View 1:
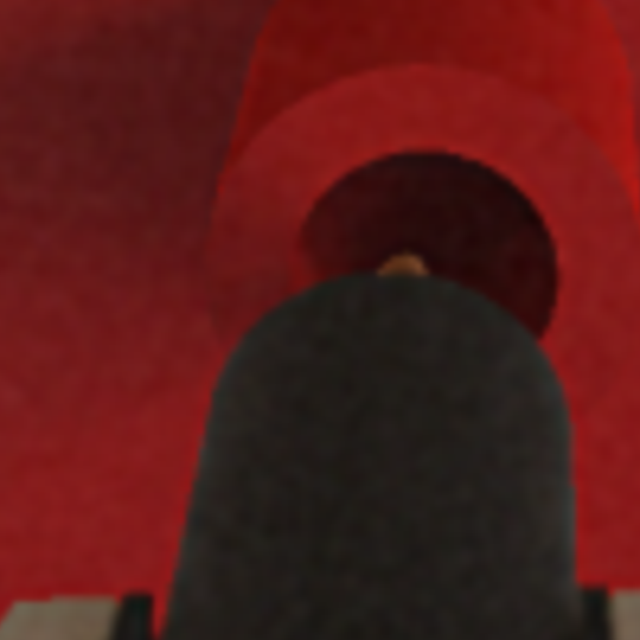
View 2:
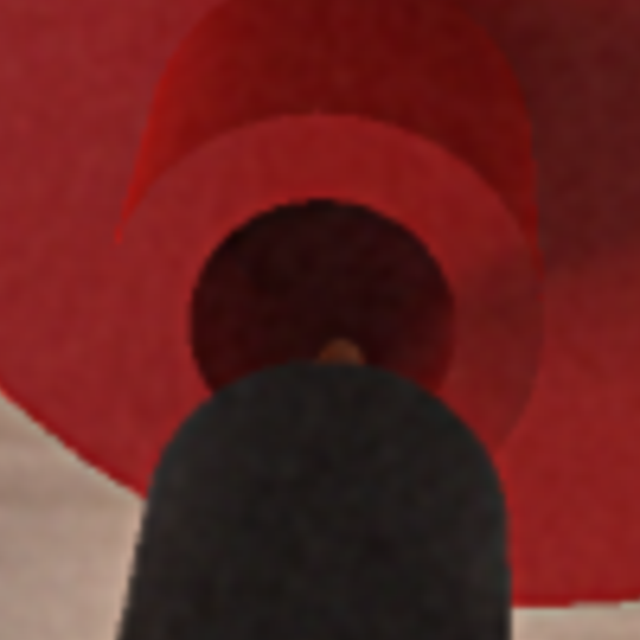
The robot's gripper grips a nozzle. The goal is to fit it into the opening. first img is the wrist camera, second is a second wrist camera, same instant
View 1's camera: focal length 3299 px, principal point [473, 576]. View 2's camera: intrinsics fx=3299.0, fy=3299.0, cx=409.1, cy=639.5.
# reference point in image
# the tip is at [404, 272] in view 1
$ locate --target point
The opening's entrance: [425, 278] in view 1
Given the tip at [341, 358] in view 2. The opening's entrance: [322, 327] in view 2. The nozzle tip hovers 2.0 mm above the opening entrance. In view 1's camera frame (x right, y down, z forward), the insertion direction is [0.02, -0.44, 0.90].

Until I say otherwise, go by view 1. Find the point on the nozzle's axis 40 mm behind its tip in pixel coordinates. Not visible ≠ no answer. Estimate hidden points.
[377, 578]
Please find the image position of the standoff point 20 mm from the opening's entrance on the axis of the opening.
[414, 413]
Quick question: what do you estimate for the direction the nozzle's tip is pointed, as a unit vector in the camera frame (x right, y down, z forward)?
[0.01, -0.45, 0.90]
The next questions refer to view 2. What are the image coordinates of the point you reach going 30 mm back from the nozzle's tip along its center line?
[322, 578]
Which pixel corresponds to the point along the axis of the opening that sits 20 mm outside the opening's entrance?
[309, 463]
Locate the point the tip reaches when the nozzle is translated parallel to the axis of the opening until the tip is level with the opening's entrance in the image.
[342, 345]
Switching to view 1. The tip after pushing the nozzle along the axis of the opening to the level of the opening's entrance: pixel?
[405, 259]
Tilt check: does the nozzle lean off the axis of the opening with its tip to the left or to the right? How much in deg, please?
0°
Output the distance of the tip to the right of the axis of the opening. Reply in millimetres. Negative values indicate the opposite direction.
-1.2
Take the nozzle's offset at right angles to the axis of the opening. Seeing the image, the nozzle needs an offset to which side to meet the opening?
The right
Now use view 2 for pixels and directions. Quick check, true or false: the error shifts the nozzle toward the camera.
False
